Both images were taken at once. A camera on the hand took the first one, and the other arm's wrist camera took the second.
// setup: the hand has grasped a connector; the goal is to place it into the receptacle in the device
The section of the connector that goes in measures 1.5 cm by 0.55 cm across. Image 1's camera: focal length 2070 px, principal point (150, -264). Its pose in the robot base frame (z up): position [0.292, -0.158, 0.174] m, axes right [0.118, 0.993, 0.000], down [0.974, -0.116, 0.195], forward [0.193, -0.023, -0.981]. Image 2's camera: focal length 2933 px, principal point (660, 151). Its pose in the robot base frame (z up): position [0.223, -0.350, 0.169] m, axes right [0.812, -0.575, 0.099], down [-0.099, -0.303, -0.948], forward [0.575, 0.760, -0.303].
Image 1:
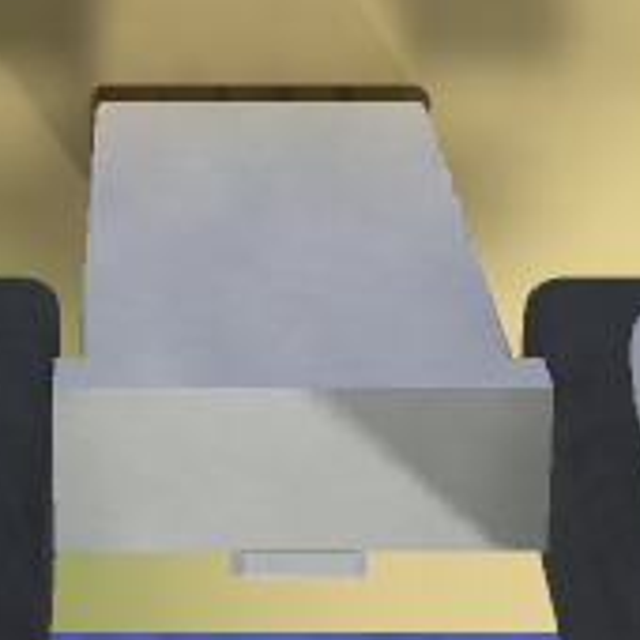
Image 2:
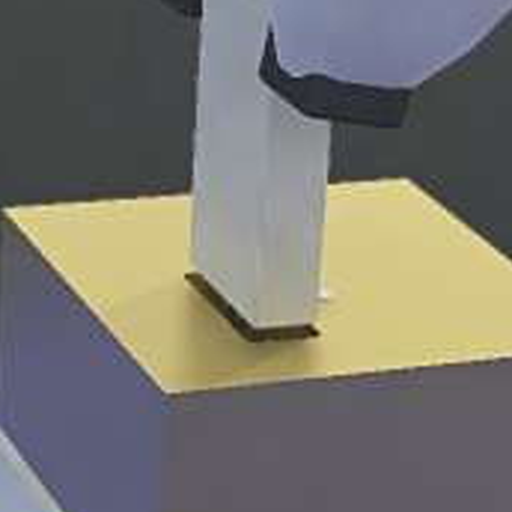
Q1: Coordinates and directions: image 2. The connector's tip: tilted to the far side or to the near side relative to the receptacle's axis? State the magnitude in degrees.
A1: 0°
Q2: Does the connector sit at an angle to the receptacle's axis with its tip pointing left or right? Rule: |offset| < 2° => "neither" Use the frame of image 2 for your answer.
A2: neither
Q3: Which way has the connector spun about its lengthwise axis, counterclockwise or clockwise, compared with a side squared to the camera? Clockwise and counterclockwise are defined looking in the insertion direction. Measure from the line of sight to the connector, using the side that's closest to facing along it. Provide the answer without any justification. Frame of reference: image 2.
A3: Counterclockwise
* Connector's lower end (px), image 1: (260, 155)
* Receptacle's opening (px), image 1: (259, 147)
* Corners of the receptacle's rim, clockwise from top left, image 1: (89, 84), (430, 84), (427, 210), (89, 210)
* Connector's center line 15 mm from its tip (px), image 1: (280, 308)
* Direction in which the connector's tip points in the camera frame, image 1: [0.00, -0.19, 0.98]
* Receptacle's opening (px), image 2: (251, 304)
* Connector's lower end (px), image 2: (251, 294)
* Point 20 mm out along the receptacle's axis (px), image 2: (265, 63)
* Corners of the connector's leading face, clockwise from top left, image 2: (186, 264), (250, 259), (319, 325), (253, 331)
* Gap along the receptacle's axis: 0.9 mm
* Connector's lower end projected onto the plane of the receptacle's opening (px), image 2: (251, 304)
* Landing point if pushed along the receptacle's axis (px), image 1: (259, 147)
